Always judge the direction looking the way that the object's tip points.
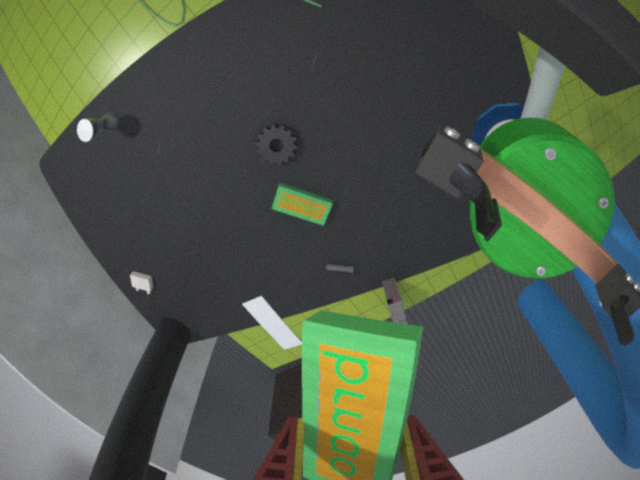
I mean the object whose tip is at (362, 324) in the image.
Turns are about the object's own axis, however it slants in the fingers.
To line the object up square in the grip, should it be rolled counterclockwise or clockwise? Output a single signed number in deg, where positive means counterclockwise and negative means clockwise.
-27
